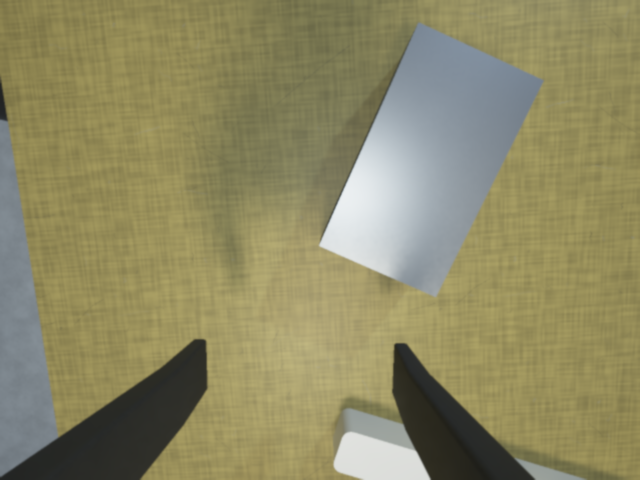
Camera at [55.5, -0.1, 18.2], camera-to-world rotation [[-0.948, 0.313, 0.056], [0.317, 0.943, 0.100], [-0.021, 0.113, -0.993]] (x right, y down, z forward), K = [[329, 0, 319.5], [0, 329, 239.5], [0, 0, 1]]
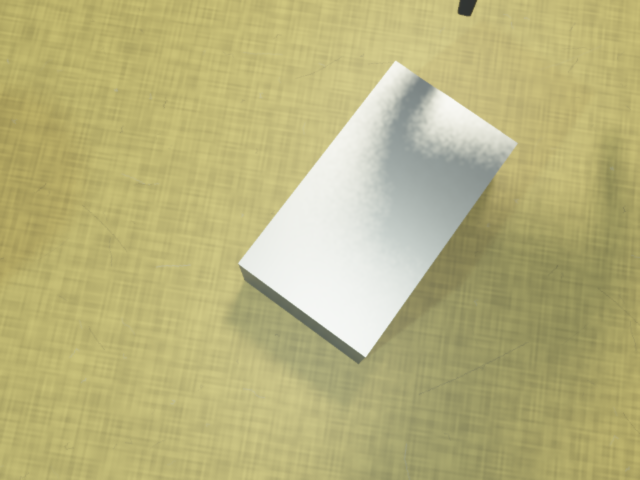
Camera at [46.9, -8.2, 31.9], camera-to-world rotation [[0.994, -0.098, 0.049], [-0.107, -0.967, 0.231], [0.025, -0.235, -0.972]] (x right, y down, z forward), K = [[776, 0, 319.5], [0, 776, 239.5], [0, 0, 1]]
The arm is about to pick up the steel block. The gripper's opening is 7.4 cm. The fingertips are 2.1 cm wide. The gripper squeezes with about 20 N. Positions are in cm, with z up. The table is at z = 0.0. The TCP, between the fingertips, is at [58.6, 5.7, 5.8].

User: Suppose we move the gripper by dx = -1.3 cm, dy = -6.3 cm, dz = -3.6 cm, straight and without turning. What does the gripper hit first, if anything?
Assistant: The steel block
